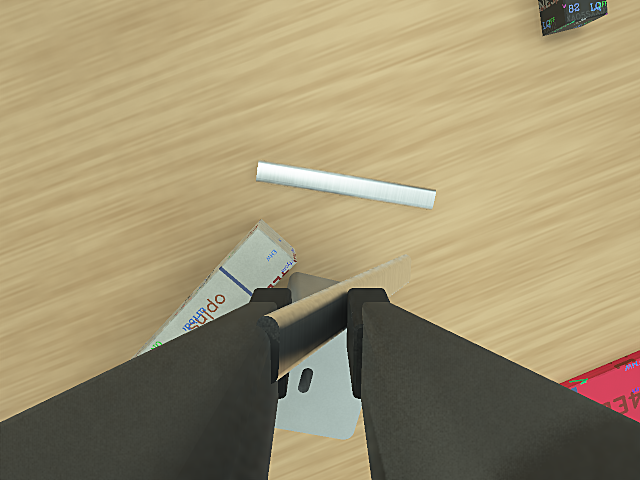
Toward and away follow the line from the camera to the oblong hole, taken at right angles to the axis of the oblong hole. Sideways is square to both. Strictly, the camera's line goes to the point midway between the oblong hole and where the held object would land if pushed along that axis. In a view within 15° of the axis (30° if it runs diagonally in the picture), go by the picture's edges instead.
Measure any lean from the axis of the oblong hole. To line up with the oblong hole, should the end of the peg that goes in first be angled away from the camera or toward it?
toward
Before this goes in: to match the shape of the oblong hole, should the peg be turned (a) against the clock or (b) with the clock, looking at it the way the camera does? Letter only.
b
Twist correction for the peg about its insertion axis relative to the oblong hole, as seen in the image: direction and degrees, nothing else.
clockwise 13°
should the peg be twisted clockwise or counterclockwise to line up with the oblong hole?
clockwise
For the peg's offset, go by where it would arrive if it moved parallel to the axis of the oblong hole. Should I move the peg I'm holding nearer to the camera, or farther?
I should move it farther.
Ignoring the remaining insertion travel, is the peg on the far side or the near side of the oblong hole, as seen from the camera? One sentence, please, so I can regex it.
It is on the near side.
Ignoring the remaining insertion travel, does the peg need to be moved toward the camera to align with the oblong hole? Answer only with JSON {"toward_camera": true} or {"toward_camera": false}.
{"toward_camera": false}
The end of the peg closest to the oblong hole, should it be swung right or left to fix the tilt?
It should be swung left.
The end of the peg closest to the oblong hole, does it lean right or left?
It leans right.
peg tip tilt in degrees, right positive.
26
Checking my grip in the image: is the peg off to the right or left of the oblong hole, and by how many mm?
Right, 52.7 mm
